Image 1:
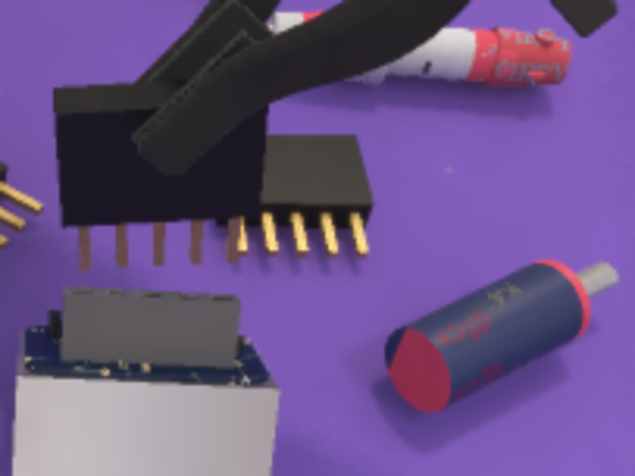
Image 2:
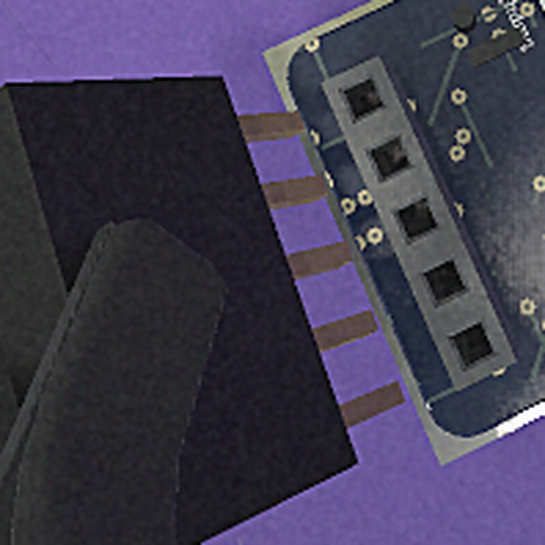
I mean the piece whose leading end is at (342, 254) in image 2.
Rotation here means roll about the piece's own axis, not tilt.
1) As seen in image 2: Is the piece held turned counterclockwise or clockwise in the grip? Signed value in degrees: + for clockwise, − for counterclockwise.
3
